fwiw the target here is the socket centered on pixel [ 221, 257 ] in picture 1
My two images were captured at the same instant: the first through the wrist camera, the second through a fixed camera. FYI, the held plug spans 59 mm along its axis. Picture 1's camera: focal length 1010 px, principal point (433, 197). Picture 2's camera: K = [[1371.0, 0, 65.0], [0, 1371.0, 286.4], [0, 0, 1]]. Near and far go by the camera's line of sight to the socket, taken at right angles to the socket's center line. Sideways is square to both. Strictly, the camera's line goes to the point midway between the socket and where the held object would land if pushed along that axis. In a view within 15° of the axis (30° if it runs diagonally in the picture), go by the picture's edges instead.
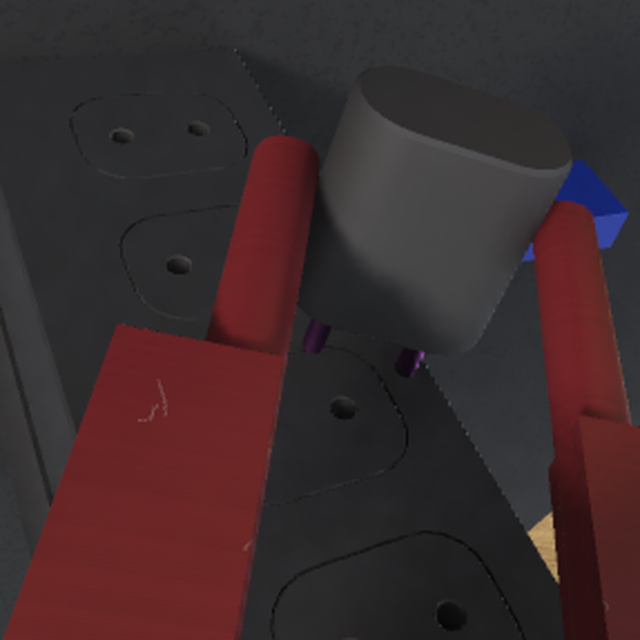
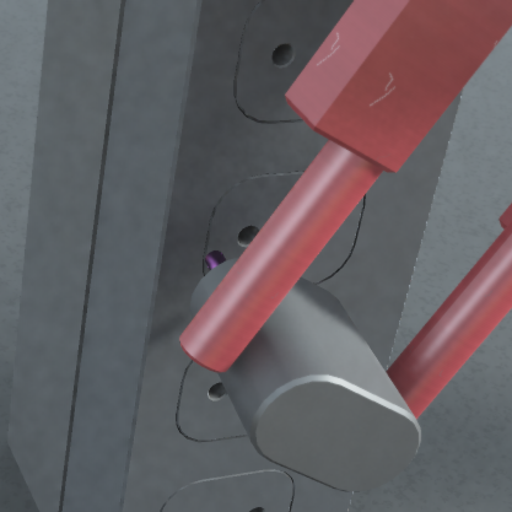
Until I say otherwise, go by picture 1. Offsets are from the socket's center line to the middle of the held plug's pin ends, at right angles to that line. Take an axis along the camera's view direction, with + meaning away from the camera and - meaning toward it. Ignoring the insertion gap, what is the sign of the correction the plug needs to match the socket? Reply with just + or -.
+
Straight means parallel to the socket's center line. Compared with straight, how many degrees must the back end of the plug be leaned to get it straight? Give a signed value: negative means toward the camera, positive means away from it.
-4.1°
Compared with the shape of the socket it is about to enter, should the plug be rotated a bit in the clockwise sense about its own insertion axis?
No
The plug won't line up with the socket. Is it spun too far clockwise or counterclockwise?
It's spun 29.1° too far clockwise.
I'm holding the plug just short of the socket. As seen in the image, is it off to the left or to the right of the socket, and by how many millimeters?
To the right, 32.2 mm
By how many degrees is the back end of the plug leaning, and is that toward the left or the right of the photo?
5.8°, toward the right.
